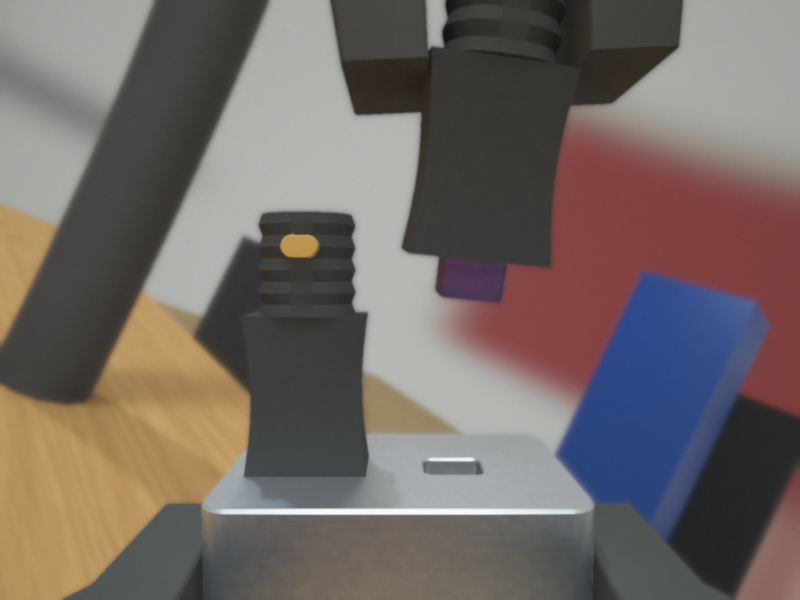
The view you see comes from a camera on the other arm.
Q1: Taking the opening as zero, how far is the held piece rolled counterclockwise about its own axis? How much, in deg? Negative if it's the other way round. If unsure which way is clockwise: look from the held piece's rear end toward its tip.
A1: +6.3
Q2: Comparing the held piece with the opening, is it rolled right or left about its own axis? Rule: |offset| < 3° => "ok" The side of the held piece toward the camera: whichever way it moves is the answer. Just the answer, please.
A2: Right
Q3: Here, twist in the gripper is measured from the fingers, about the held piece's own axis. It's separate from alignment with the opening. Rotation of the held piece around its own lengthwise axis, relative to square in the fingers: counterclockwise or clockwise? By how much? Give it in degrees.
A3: Counterclockwise, 5.9°
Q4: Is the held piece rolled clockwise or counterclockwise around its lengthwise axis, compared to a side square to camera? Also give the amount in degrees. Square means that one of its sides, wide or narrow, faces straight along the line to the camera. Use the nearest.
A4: Counterclockwise, 14.2°
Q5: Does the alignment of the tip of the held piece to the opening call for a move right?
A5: No
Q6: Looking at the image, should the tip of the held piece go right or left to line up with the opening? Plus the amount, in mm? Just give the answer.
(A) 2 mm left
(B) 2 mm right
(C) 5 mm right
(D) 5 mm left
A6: A
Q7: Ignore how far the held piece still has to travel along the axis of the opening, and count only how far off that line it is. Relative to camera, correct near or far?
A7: Far
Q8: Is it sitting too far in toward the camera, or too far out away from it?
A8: Too far in toward the camera
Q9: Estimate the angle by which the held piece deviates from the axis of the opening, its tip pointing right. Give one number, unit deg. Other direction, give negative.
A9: -6.7
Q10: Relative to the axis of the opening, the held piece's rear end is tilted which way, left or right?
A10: Right
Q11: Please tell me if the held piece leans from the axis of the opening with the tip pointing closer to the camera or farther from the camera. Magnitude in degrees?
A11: Farther, 5.1°
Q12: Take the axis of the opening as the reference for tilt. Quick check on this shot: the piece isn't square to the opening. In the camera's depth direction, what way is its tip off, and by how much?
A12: Away from the camera, 5.1°
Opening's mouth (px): [452, 466]
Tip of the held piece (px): [467, 297]
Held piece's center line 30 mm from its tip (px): [498, 55]
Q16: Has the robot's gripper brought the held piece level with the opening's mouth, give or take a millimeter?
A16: No
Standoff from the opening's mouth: 27 mm
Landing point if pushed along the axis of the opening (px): [465, 496]
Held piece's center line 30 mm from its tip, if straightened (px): [469, 62]
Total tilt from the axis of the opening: 8.4°
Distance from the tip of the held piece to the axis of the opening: 11 mm
